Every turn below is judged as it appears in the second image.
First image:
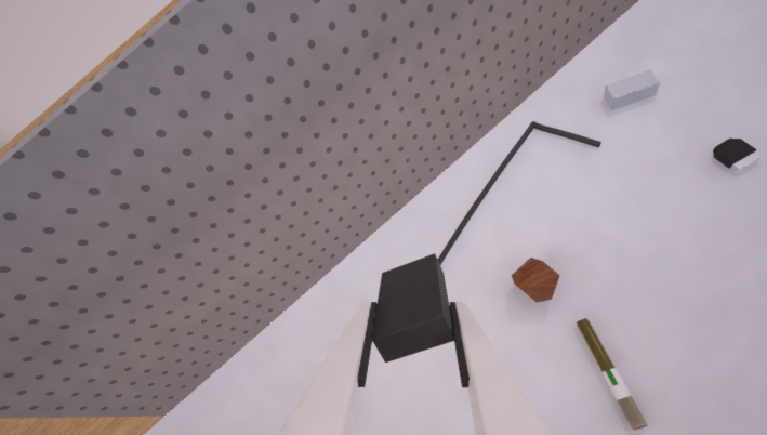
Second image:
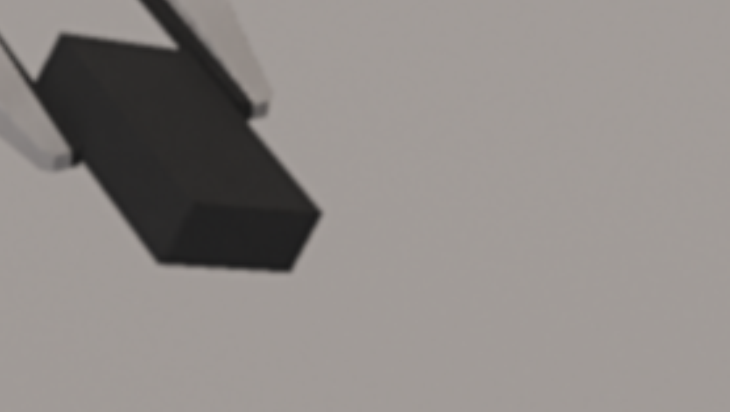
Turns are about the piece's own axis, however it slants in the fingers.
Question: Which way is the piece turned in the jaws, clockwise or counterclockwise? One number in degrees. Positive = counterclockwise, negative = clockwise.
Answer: -23
